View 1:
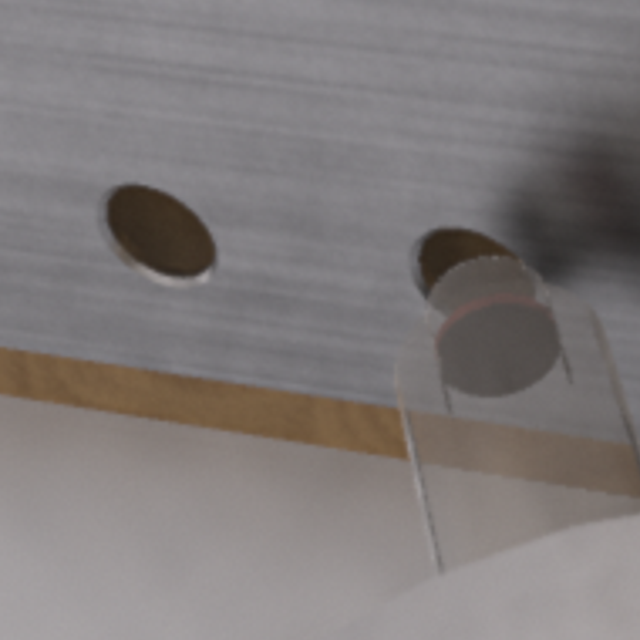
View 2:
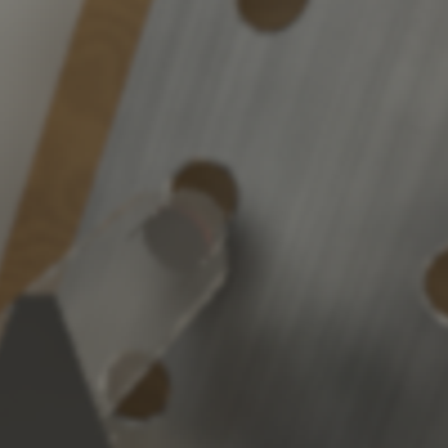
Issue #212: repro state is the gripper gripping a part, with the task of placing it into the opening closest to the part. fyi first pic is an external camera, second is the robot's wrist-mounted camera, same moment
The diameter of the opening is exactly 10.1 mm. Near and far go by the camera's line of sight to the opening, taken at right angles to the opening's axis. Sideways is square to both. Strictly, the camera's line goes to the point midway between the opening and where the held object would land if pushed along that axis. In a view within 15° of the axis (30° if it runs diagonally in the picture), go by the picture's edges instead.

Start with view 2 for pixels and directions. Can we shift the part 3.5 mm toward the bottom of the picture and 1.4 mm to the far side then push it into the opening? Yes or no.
No. That move goes the wrong way. Tilt the part's back end 33 degrees toward the top of the picture and 7 degrees to the near side, pivoting on its tip. Shift the part 3.5 mm toward the top of the picture and 1.4 mm to the far side. Then slide it straight in.
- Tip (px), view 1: [486, 301]
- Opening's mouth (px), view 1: [472, 280]
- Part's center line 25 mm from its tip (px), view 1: [544, 521]
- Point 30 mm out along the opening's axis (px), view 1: [303, 540]
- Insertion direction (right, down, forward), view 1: [0.26, -0.62, 0.74]
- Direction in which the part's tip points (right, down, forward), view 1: [-0.31, -0.62, 0.72]
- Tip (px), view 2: [195, 220]
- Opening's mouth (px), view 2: [200, 196]
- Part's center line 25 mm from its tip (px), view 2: [101, 315]
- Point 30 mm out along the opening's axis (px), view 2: [126, 176]
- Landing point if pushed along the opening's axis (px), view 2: [203, 222]
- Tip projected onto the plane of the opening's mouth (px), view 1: [506, 270]

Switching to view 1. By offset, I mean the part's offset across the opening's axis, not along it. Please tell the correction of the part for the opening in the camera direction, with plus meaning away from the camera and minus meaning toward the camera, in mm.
+3.2 mm

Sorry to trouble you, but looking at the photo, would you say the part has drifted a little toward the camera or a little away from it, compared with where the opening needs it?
toward
